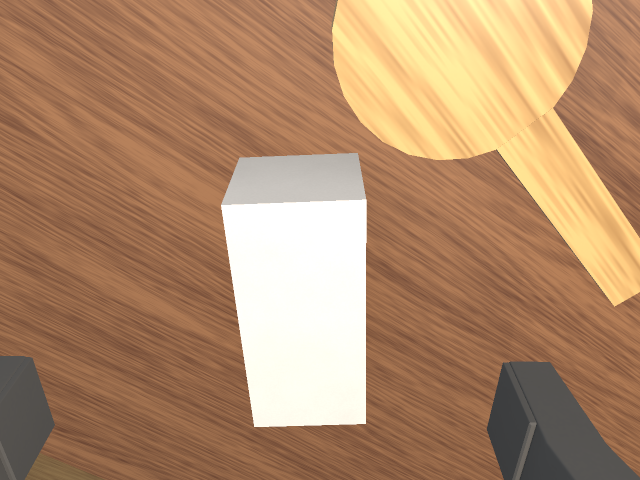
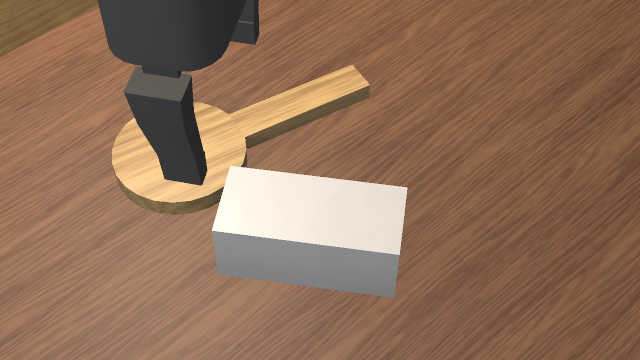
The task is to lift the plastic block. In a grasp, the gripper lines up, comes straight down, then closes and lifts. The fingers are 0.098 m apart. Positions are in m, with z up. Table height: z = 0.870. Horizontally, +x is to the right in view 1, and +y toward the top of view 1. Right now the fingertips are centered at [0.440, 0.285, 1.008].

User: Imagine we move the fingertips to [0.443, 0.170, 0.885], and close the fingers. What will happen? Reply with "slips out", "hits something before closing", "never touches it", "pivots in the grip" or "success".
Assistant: success

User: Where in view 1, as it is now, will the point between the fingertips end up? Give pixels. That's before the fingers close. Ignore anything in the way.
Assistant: [305, 378]

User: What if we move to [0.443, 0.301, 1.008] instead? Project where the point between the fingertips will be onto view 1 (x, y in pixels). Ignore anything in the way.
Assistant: [278, 338]
